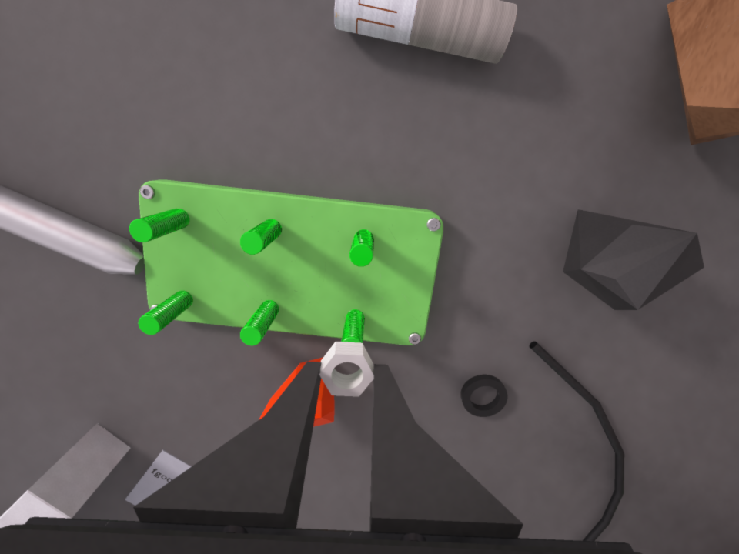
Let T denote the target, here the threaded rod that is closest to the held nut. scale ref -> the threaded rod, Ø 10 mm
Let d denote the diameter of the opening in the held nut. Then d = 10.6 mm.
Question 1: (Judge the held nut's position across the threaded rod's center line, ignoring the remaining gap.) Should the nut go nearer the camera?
No
